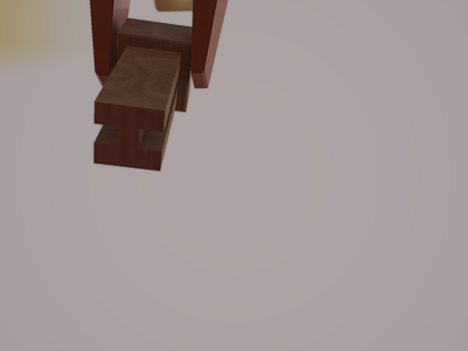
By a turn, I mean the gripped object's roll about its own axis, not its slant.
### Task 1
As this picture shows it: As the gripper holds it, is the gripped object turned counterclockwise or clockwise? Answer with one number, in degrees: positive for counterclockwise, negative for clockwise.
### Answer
-10

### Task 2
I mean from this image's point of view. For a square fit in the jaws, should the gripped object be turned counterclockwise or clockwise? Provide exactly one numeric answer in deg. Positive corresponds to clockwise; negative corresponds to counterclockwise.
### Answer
-10
